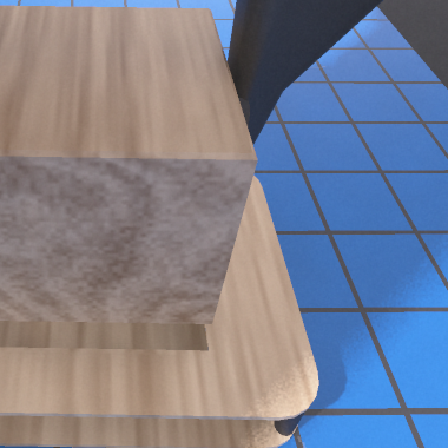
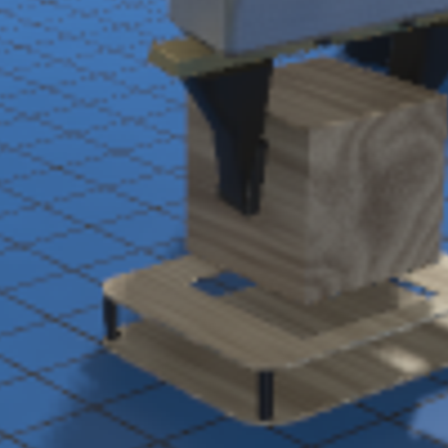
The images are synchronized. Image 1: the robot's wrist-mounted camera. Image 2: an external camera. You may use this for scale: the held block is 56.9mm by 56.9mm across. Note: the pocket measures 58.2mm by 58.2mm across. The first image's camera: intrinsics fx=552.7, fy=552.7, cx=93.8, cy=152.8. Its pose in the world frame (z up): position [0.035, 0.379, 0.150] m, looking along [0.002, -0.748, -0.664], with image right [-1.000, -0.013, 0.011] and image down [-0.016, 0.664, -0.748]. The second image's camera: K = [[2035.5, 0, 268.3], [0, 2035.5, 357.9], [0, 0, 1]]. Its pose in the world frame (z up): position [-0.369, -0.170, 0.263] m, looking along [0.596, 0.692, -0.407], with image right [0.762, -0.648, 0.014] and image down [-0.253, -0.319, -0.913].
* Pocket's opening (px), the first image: (95, 255)
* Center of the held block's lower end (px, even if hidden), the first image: (95, 233)
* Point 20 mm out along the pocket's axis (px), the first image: (96, 208)
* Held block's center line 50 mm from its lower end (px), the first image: (98, 87)
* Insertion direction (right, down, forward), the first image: [-0.01, 0.75, 0.66]
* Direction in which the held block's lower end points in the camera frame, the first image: [-0.01, 0.75, 0.66]
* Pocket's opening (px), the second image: (311, 286)
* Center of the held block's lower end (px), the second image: (312, 258)
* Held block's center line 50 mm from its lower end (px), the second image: (317, 106)
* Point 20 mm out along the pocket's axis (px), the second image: (313, 227)
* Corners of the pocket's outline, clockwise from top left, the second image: (183, 280), (319, 240), (440, 291), (303, 337)
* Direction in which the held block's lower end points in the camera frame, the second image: [-0.02, 0.91, 0.41]
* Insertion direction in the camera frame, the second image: [-0.01, 0.91, 0.41]
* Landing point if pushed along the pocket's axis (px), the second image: (312, 286)
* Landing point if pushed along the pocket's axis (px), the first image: (95, 254)
